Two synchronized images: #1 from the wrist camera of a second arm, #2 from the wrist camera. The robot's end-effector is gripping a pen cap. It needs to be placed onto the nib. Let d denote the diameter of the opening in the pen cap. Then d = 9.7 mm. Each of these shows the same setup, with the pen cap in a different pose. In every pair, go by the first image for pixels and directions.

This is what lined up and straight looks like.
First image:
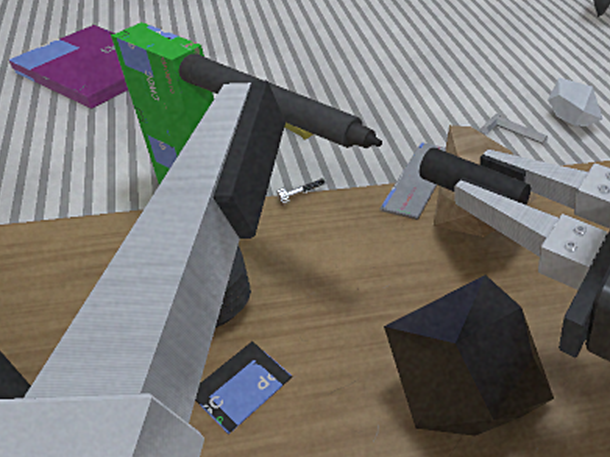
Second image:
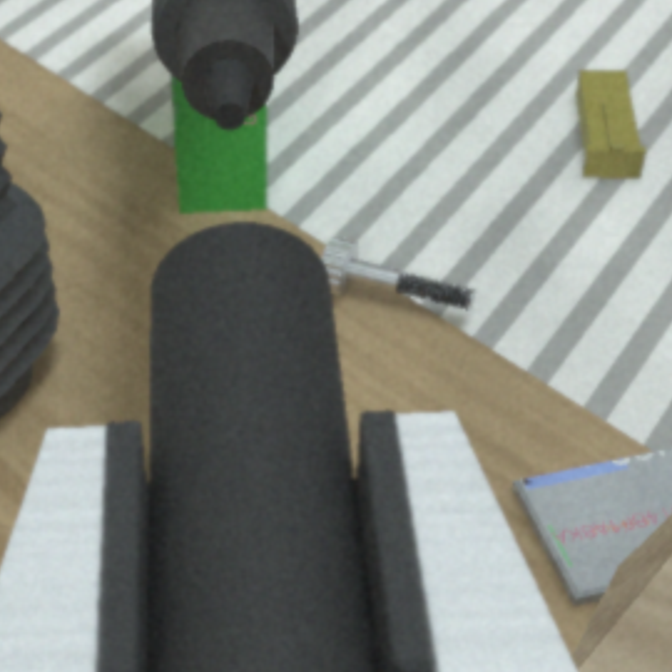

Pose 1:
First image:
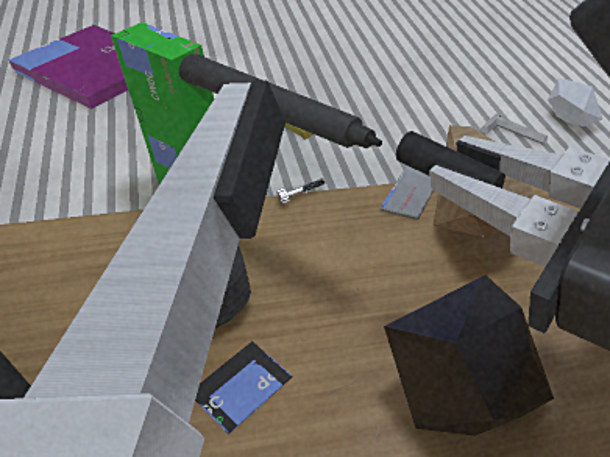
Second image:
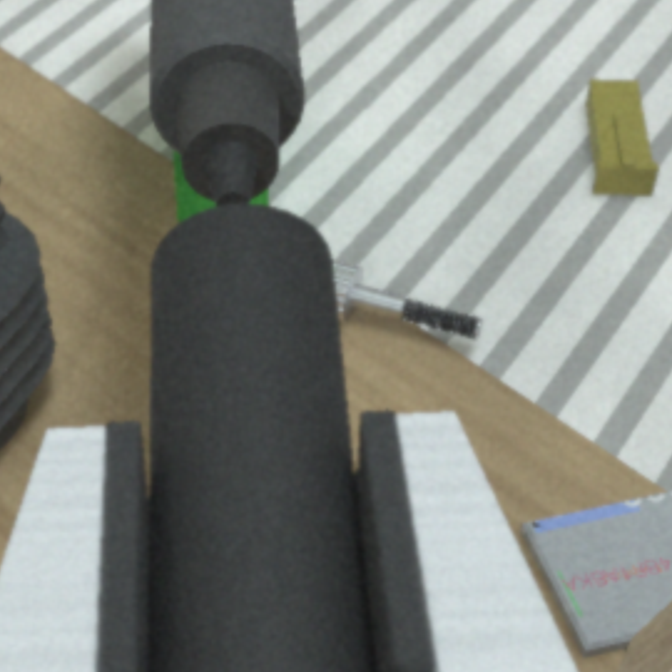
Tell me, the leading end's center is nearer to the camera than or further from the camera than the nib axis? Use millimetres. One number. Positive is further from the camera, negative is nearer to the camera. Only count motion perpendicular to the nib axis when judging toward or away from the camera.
-2.3
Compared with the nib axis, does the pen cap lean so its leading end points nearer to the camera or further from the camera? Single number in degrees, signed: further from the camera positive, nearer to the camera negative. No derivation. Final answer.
-3
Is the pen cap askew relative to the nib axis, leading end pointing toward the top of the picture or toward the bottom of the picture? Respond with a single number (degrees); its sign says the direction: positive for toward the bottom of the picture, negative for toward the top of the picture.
-3
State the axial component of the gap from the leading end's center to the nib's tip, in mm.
11.8

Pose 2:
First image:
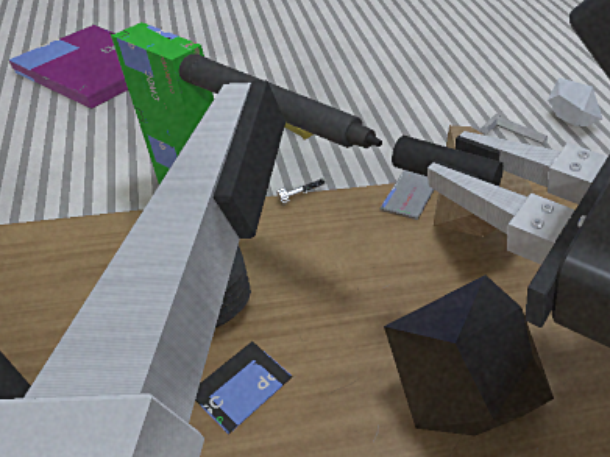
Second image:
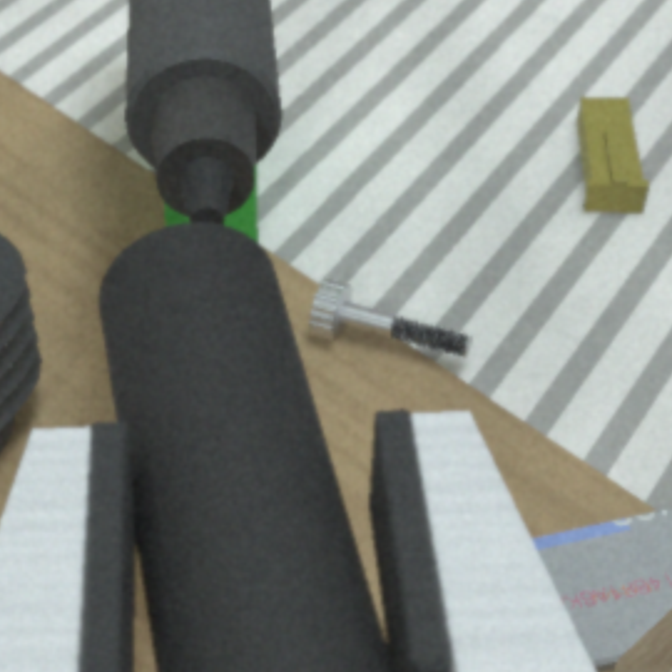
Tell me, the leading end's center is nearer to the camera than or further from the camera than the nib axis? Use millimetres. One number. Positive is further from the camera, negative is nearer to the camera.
-2.3
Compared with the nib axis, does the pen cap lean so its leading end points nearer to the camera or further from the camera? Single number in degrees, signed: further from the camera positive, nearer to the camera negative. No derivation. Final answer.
-5
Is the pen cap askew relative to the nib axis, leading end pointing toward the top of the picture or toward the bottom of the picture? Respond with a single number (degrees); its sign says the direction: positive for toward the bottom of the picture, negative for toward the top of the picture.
6
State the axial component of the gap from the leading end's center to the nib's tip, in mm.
10.2
